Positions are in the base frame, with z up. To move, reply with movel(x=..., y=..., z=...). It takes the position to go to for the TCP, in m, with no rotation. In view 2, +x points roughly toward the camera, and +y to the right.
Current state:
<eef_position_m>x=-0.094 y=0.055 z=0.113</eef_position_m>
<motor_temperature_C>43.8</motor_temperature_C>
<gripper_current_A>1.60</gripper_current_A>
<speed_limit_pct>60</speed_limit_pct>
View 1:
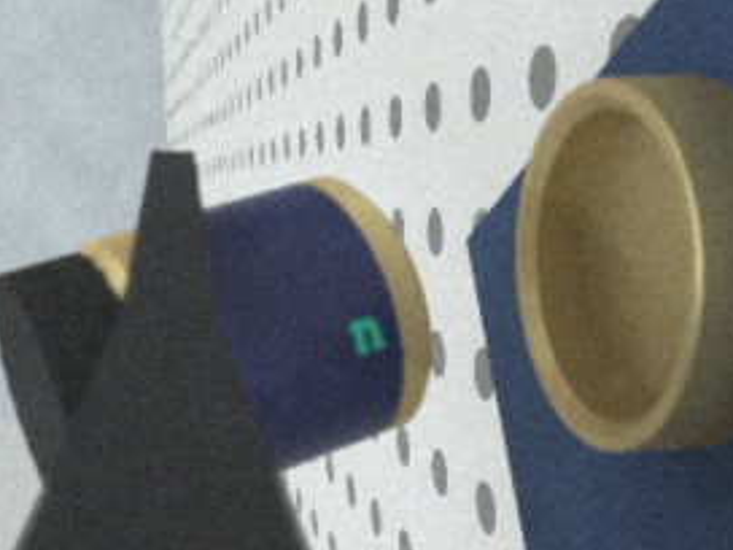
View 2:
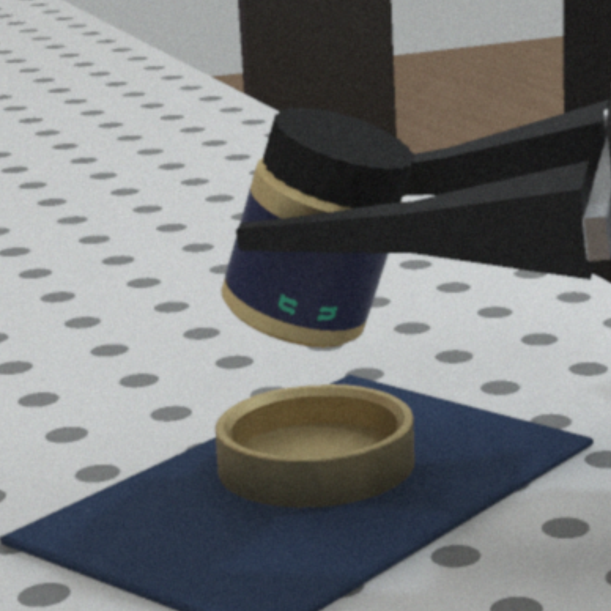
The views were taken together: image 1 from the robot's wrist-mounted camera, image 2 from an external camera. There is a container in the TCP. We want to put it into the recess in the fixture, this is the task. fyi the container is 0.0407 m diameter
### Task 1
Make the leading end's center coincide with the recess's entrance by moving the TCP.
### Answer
movel(x=-0.100, y=0.060, z=0.079)
